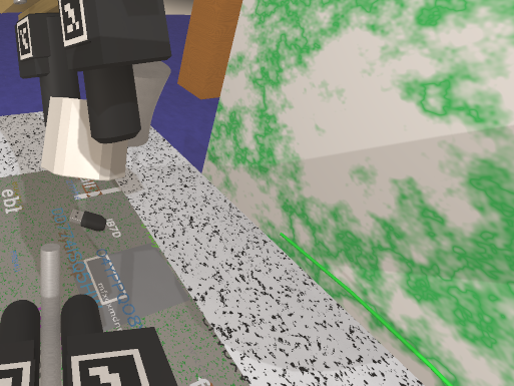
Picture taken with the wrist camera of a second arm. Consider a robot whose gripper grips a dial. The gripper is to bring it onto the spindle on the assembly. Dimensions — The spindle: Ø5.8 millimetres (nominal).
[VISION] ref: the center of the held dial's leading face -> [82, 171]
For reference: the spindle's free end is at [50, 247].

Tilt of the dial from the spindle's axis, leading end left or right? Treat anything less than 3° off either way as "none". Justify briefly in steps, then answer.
Leading end at [82, 171]
10 mm back along its center line: [86, 140]
If it were straight, that would be at [82, 140]
The difference has a component of 4.1 px right
At about 2.98 px/mm, that's 4.1 / 2.98 = 1.4 mm
Its back end leans asin(1.4 / 10) = 8° that way, so its leading end points left
Answer: left
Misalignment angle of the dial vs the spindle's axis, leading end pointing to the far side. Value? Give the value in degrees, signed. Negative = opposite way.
-3
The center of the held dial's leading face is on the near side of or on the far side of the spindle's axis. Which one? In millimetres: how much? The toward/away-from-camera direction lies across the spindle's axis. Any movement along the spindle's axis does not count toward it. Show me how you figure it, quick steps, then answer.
Leading end at [82, 171], spindle at [50, 247]
Gap along the axis ≈ 20.5 mm
Pushed straight on, it lands at [84, 238]
Its miss has a component of 7.0 px to the far side
Scale that way ≈ 1.36 px/mm
Offset = 7.0 / 1.36 = 5.1 mm
Answer: 5.1 mm to the far side
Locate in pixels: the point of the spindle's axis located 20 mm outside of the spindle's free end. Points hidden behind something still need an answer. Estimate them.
[50, 178]
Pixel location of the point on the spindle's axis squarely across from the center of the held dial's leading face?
[50, 176]
